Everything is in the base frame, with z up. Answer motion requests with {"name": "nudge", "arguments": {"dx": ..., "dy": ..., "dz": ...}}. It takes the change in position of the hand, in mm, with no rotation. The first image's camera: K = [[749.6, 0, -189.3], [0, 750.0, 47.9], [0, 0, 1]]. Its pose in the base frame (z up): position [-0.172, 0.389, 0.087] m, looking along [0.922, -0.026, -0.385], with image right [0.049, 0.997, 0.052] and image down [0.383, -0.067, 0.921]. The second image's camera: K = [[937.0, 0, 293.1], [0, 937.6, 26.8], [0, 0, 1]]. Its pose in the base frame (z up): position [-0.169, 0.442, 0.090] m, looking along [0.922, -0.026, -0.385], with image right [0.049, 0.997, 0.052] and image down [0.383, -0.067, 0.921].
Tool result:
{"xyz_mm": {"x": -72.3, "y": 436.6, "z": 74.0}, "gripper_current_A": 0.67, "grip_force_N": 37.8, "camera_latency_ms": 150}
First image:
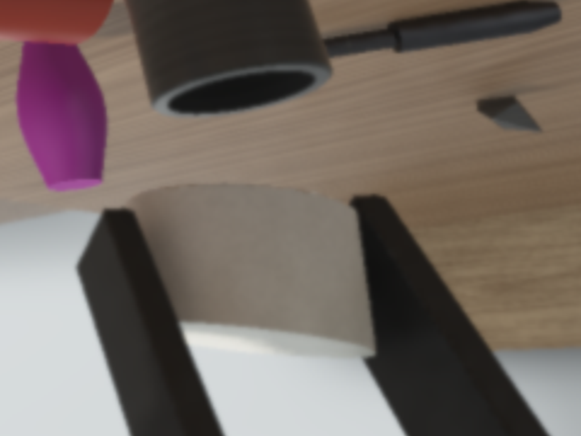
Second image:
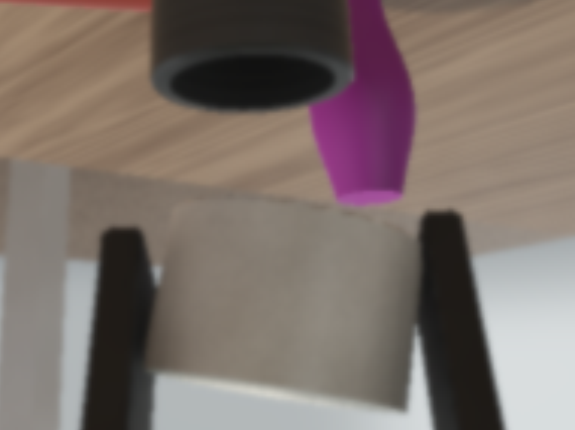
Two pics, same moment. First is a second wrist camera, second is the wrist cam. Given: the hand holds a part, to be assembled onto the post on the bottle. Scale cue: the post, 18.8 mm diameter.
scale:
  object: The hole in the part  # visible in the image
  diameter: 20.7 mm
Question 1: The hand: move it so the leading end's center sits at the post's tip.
{"name": "nudge", "arguments": {"dx": -14.0, "dy": -2.9, "dz": -11.0}}
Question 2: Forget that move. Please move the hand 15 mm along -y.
{"name": "nudge", "arguments": {"dx": 0.0, "dy": -15.0, "dz": 0.0}}
